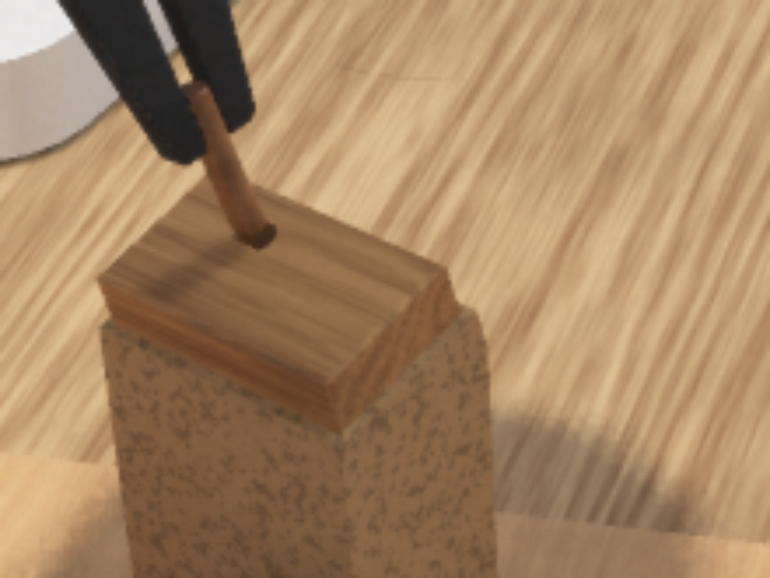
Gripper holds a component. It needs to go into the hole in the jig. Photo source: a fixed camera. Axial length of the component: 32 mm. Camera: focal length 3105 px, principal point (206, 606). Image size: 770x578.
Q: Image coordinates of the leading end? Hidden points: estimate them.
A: (249, 228)

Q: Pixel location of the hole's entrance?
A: (254, 235)

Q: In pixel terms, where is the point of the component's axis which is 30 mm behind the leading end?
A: (192, 100)

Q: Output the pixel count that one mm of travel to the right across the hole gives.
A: 5.1

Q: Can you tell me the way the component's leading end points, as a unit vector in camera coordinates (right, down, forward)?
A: [0.37, 0.74, 0.56]

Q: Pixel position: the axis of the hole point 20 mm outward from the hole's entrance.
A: (228, 160)

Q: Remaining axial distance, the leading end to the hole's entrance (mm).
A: 2 mm

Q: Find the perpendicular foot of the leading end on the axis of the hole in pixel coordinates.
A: (251, 228)

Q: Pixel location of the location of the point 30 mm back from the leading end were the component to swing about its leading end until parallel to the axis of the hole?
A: (209, 113)

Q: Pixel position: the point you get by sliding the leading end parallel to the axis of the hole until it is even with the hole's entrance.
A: (251, 235)

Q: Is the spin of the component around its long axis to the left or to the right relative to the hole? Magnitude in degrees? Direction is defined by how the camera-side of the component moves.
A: Unclear from this view: probably between 19° left and 14° right. I'd look again from closer, or from another side.

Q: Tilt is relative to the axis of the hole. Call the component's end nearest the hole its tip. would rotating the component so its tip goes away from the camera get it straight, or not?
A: yes

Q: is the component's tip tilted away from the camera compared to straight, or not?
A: no

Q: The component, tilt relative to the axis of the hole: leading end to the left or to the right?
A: right

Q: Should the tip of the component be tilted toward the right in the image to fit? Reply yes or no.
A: no

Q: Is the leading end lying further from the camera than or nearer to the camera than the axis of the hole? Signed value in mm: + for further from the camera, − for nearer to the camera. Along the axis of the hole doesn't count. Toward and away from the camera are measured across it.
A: 0
